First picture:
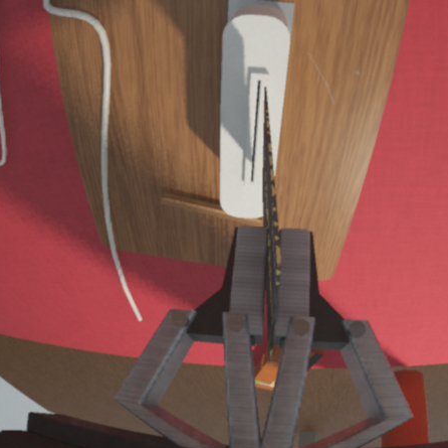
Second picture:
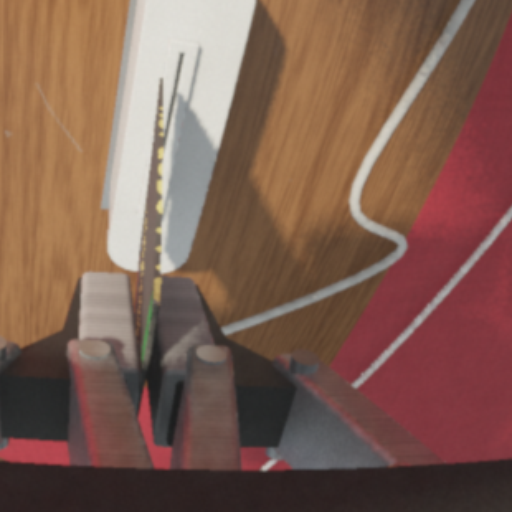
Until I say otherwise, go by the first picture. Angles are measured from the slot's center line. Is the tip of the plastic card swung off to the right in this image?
No.
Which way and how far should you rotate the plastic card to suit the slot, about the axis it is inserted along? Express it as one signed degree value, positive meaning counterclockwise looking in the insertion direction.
-3°
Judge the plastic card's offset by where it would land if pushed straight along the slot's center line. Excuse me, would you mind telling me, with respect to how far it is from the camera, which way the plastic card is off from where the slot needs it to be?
Too near the camera
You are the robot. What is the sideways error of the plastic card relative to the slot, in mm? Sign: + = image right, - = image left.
+4.3 mm
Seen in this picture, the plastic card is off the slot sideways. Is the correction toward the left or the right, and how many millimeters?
Toward the left, 4.3 mm
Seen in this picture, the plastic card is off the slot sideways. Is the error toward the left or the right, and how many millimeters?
Toward the right, 4.3 mm
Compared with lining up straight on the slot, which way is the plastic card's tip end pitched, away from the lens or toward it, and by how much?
Toward the lens, 4°
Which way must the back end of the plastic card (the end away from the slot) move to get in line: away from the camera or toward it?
Toward it
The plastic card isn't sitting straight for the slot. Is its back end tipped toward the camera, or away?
Away
